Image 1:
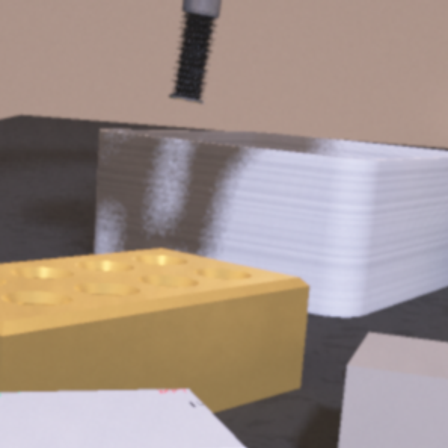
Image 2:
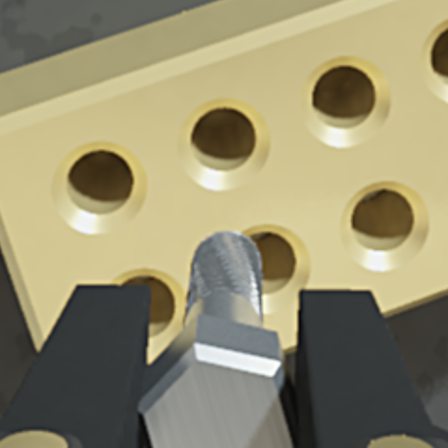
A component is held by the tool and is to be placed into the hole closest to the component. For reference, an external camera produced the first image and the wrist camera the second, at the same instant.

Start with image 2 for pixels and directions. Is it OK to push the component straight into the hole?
Not yet. Swing the component's tail end 4° right and 4° to the far side, pivoting on its tip. Move the component 2.1 mm right. Then slide it straight in.
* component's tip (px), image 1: [186, 100]
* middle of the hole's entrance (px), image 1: [168, 280]
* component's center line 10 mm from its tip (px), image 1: [194, 50]
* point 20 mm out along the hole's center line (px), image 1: [174, 186]
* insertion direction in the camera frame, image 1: [-0.08, 0.96, 0.26]
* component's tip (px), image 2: [226, 263]
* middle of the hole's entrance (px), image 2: [224, 143]
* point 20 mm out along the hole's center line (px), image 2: [234, 198]
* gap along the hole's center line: 37.3 mm
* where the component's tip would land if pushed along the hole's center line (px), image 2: [209, 148]
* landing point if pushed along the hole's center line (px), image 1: [175, 280]

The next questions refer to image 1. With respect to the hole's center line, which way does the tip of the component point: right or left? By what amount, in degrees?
6° left

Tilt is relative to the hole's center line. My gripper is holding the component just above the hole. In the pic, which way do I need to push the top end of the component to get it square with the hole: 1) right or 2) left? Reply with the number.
2
